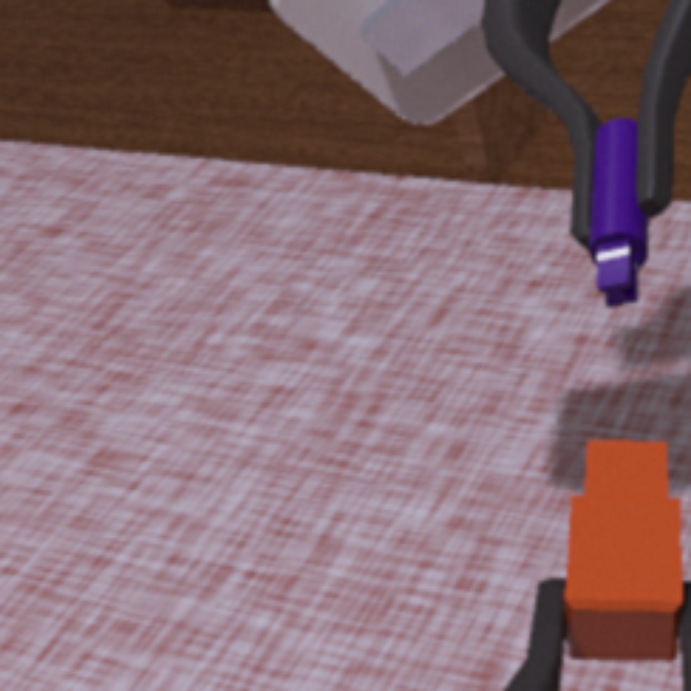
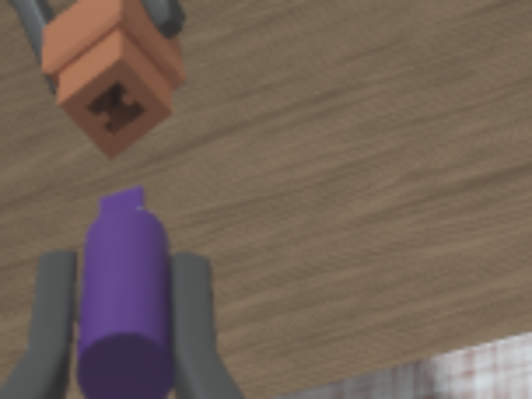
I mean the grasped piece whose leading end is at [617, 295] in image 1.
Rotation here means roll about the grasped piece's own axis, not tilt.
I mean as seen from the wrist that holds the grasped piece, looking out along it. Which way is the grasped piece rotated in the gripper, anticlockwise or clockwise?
anticlockwise

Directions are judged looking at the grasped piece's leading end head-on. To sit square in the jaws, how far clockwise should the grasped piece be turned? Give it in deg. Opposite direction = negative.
-21

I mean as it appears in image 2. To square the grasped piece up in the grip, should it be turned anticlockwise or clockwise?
clockwise
